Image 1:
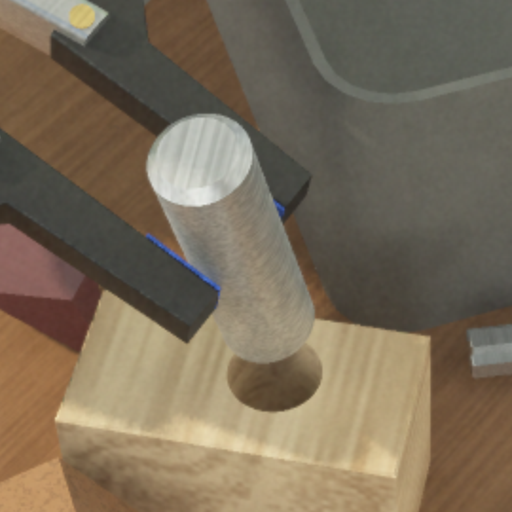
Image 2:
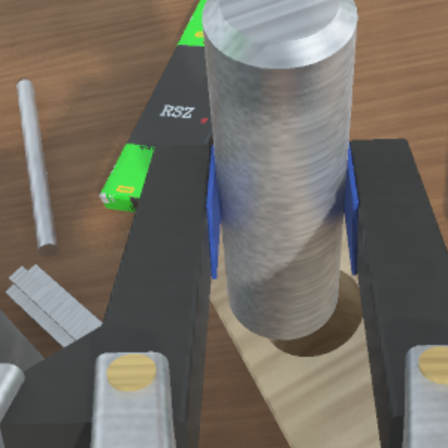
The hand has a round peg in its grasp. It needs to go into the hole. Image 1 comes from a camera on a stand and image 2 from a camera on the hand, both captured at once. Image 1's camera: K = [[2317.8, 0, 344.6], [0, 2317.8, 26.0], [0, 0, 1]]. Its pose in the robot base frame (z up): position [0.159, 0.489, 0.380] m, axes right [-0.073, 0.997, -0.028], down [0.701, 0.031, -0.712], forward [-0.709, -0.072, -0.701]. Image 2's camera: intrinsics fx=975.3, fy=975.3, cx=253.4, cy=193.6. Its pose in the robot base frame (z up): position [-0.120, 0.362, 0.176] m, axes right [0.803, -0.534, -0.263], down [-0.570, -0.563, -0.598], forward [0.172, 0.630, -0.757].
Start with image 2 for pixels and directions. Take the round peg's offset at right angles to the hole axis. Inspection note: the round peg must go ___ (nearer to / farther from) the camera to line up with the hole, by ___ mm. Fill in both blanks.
Farther from, 1.8 mm
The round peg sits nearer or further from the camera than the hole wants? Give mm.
Nearer, 1.8 mm.
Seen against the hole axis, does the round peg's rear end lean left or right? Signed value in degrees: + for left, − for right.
-13
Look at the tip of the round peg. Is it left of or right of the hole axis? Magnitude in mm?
Left, 3.6 mm
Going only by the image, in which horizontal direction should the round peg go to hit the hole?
Rightward
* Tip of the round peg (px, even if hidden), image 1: [269, 324]
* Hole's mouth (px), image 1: [274, 372]
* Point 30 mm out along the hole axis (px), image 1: [266, 267]
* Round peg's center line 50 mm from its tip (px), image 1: [210, 185]
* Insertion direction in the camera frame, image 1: [0.03, 0.71, 0.70]
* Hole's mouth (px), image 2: [312, 309]
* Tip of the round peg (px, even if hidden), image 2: [282, 298]
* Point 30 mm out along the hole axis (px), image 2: [266, 203]
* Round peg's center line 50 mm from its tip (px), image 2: [280, 69]
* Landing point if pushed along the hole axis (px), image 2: [296, 327]
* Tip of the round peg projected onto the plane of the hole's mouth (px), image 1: [272, 355]
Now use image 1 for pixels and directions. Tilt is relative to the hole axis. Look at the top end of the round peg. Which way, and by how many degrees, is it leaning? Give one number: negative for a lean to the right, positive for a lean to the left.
+9°
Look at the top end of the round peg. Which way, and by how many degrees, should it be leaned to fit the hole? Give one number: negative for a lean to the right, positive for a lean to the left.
-9°
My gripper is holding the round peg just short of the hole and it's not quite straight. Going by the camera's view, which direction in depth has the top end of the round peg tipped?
Toward the camera
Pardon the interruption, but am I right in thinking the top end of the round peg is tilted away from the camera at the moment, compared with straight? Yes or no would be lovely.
No
